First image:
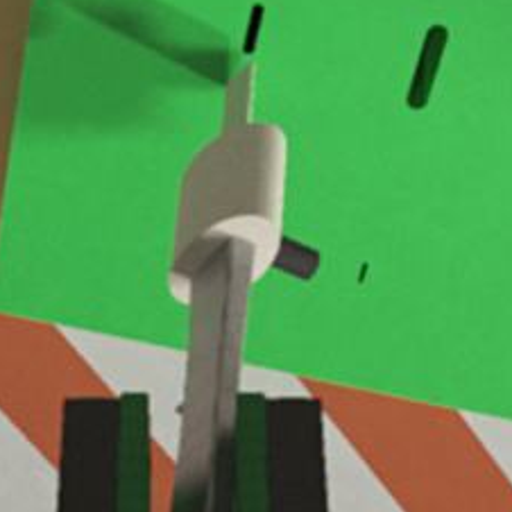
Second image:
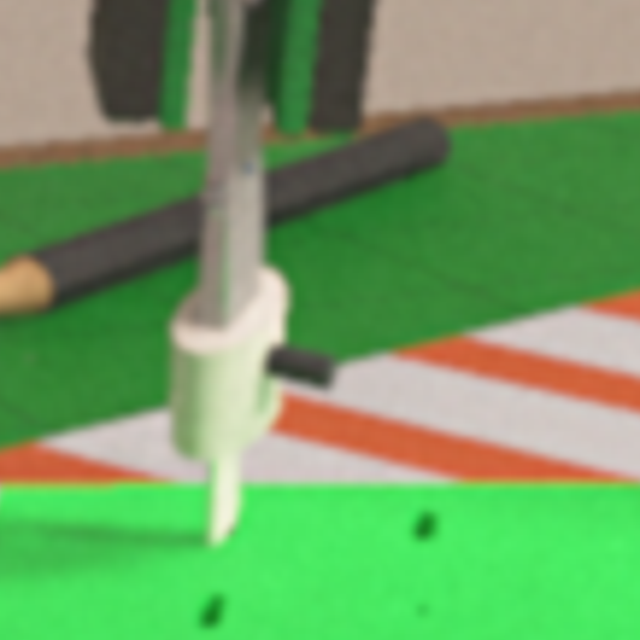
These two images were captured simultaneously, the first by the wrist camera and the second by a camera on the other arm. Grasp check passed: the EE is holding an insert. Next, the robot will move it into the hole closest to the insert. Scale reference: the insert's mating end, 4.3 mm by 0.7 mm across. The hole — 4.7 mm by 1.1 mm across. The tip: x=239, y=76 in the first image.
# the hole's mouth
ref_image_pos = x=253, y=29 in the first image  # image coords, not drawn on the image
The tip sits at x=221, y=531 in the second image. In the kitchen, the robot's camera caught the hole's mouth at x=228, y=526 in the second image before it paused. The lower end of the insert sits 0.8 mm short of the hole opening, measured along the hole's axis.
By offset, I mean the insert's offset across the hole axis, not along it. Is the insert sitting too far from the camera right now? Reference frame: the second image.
No
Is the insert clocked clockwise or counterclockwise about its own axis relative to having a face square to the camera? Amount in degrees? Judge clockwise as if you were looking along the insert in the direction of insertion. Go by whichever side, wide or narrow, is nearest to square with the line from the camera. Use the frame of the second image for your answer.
Hard to tell from this view: somewhere between 54 degrees clockwise and 6 degrees clockwise. A closer look or another angle would help.
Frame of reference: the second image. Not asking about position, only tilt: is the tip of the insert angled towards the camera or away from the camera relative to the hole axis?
away
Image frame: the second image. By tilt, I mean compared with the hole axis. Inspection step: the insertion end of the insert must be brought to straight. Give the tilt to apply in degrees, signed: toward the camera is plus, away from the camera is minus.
18°
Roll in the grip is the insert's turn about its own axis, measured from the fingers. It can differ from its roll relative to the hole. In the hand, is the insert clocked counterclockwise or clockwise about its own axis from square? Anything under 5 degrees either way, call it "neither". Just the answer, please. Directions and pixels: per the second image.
clockwise
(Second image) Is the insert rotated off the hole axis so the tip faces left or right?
left
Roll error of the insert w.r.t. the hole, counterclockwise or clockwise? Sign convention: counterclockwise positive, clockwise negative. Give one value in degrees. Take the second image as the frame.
-21
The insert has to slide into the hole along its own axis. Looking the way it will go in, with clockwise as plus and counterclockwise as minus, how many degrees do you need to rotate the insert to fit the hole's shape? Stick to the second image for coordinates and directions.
-21°
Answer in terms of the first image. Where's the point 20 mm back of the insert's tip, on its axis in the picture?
x=223, y=260
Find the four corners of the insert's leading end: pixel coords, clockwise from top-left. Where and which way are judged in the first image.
x=249, y=59, x=256, y=63, x=230, y=92, x=223, y=89
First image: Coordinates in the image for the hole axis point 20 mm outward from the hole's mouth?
x=237, y=145
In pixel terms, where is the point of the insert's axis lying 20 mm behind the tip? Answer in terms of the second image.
x=229, y=310
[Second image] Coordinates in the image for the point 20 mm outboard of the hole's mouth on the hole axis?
x=223, y=276
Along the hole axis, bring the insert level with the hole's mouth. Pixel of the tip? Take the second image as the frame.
x=221, y=541
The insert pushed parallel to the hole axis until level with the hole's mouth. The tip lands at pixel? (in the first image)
x=240, y=71
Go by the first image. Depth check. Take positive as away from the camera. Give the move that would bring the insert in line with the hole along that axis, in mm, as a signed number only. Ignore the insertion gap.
-4.0
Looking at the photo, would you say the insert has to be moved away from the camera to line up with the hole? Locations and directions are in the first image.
No
